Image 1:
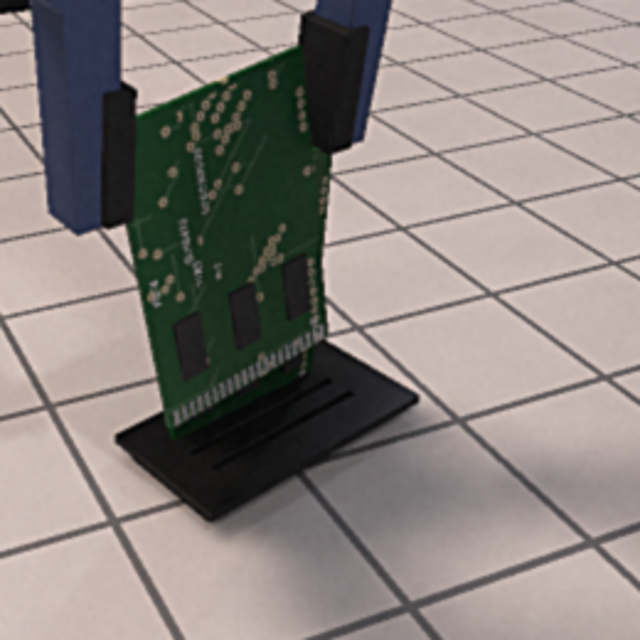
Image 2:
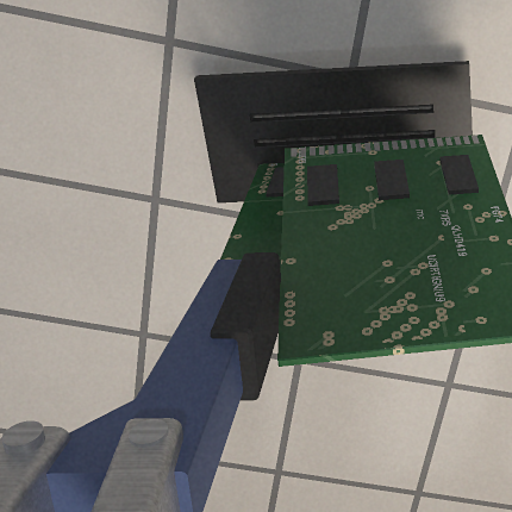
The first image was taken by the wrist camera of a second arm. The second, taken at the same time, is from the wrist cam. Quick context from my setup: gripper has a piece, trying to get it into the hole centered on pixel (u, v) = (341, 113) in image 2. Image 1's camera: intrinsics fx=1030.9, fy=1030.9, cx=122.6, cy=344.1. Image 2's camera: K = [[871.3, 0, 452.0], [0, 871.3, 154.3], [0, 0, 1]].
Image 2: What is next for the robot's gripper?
Tilt the piece's tail end 8° to the left and 4° toward the viewer, pivoting on its leading end. Roll it 3° anticlockwise, as seen from its tail end. Move the piece 11.1 mm to the left and 2.9 mm away from the viewer. Then slide it straight in.
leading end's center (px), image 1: (250, 379)
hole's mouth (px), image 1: (284, 428)
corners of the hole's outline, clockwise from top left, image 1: (208, 466), (348, 390), (354, 394), (214, 470)
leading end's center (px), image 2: (385, 144)
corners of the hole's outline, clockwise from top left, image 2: (250, 114), (432, 105), (432, 112), (251, 122)
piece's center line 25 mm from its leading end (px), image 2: (395, 207)
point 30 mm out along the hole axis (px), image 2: (327, 168)
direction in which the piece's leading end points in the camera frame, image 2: [-0.15, -0.51, 0.85]
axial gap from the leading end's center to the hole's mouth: 18.9 mm
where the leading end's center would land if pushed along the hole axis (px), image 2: (389, 111)
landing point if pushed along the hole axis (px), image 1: (247, 448)

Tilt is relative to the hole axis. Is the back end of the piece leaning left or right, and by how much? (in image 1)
Left, 9°

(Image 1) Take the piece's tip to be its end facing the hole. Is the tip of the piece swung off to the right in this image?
Yes.
